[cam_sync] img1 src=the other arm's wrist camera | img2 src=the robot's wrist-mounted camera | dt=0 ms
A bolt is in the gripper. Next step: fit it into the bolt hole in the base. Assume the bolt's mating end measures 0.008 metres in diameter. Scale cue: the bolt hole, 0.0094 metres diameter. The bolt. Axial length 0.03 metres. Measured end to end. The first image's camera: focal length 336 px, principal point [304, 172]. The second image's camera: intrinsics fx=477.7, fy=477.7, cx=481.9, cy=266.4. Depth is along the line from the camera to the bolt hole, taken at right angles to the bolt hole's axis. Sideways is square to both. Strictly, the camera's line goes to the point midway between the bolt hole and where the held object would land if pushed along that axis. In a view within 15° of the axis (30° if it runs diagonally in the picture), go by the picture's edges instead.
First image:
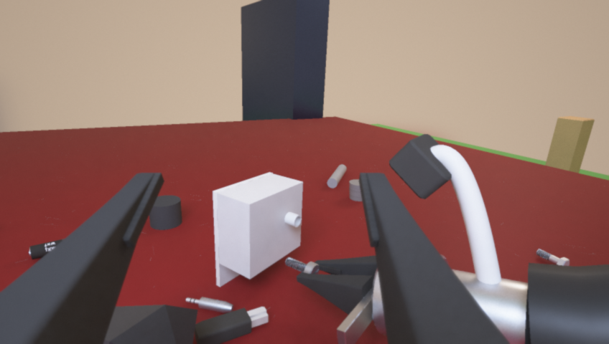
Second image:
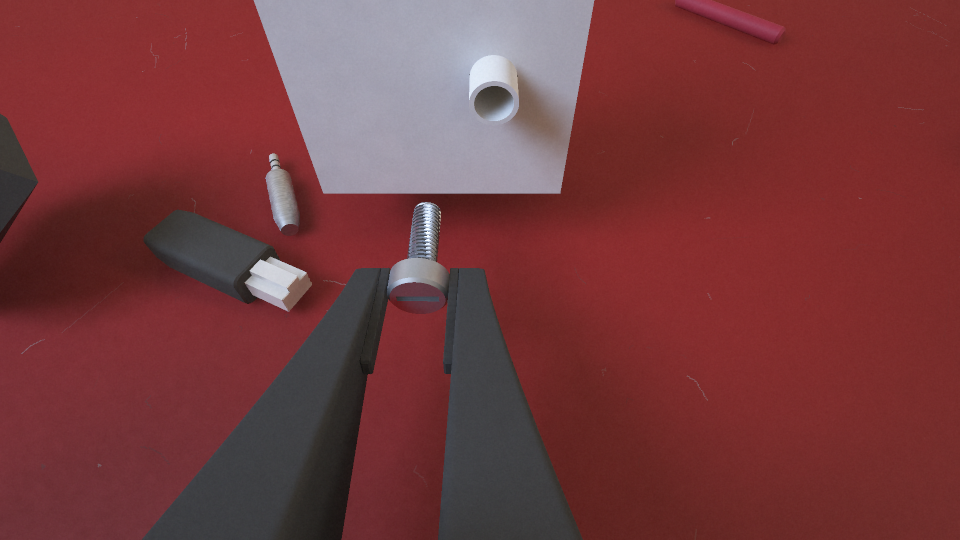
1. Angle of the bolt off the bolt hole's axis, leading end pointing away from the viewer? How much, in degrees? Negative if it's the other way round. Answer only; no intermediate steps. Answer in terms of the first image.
1
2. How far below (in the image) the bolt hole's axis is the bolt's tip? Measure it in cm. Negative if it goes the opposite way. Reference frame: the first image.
3.70
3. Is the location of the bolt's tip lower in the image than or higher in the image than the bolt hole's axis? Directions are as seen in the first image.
lower
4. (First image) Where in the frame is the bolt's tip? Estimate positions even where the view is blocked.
[287, 261]
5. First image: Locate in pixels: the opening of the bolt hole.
[297, 221]
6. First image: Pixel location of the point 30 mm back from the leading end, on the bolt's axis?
[314, 272]
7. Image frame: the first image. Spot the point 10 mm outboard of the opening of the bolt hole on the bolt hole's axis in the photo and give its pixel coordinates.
[306, 224]
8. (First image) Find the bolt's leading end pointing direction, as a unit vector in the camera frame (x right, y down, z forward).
[-0.81, -0.19, 0.55]
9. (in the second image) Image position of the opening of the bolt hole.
[494, 104]
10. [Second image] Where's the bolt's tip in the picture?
[427, 211]
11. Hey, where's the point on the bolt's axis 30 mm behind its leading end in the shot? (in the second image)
[417, 298]
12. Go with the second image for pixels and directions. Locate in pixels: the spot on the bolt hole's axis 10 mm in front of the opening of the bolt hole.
[494, 130]
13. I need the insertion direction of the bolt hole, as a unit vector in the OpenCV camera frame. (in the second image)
[0.00, -0.79, 0.61]
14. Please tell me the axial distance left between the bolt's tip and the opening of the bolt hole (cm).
0.33 cm
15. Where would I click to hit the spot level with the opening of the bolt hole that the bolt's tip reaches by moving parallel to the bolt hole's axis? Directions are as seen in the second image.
[428, 203]
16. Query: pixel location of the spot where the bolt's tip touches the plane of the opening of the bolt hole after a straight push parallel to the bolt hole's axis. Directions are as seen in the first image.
[284, 259]
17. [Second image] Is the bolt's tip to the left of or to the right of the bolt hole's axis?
left
